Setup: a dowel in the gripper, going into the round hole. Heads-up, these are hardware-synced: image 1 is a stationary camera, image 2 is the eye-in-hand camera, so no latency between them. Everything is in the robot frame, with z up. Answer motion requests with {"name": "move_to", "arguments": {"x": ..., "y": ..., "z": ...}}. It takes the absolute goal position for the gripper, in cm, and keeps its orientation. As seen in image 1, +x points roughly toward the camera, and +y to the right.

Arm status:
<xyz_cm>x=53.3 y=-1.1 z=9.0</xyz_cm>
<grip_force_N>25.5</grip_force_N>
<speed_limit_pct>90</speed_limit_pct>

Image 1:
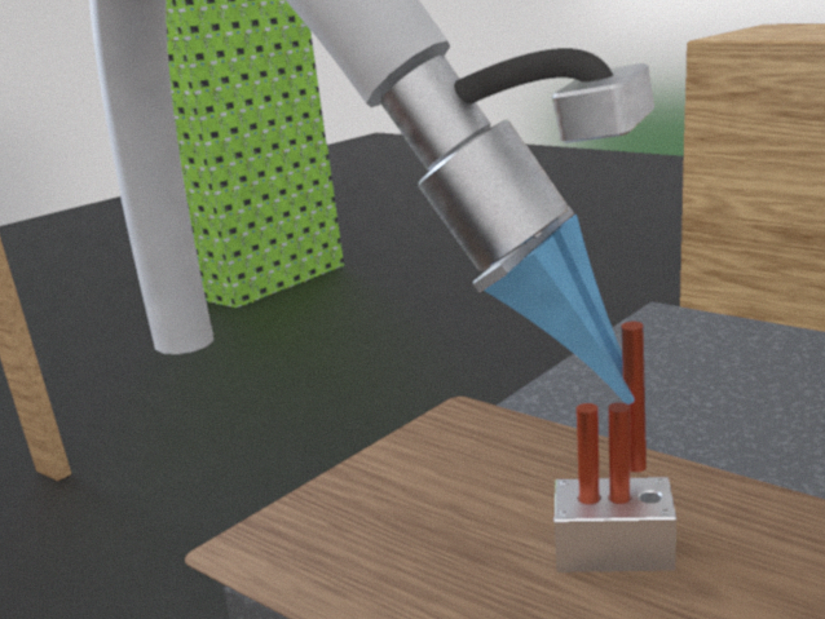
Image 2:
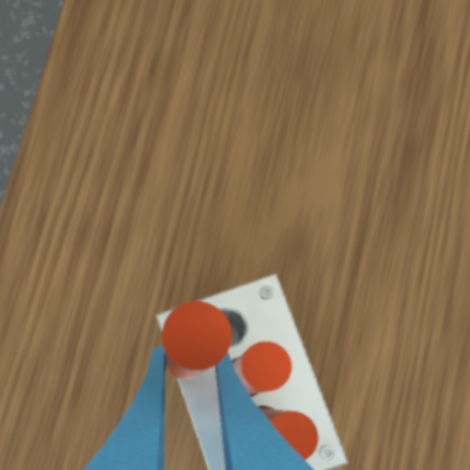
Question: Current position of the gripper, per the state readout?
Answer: x=53.3 y=-1.1 z=9.0
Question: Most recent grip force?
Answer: 25.5 N
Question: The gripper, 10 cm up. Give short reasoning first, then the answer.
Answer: Now at x=53.3 y=-1.1 z=9.0
Move by x=0.0 y=0.0 z=10.0
x: 53.3 + 0.0 = 53.3
y: -1.1 + 0.0 = -1.1
z: 9.0 + 10.0 = 19.0
Answer: {"name": "move_to", "arguments": {"x": 53.3, "y": -1.1, "z": 19.0}}
